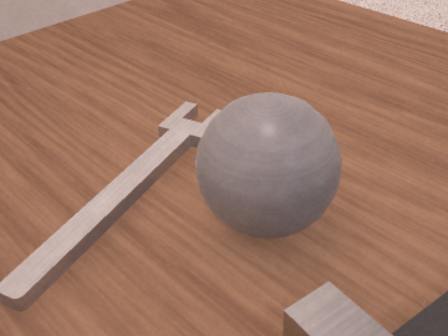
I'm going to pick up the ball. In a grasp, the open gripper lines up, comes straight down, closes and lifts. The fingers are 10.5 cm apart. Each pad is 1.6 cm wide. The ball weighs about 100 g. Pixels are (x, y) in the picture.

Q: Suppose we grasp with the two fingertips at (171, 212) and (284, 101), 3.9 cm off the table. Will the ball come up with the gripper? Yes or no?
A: Yes
